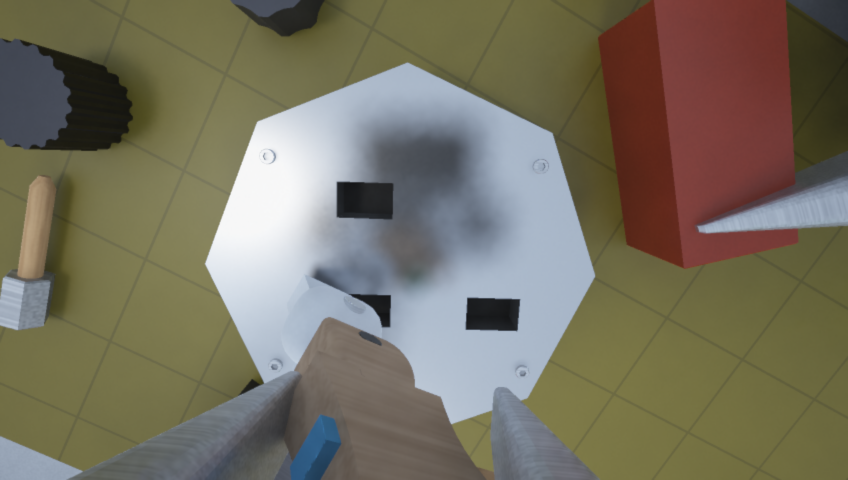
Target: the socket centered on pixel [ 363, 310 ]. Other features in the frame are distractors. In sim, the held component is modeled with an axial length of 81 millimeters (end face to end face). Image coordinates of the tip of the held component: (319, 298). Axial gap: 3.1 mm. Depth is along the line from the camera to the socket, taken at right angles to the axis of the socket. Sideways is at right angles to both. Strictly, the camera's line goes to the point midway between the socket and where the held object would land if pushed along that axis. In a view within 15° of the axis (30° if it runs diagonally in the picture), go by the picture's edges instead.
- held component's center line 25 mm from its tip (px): (335, 337)
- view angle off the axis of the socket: 22°
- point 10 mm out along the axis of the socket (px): (359, 324)
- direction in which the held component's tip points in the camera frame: [-0.37, -0.22, 0.90]
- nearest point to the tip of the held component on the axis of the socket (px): (362, 314)
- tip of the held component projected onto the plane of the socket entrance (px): (322, 295)
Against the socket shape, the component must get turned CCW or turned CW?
CCW
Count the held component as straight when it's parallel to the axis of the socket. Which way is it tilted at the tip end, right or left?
left
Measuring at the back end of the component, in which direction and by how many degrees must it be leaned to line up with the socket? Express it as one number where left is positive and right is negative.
+20°
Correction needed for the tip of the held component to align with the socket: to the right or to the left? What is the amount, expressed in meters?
right, 0.0127 m
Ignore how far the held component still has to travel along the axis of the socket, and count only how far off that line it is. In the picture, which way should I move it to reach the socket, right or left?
right
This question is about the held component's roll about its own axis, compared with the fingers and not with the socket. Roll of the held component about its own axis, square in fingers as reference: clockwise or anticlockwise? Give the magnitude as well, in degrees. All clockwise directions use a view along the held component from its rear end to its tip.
clockwise, 31°
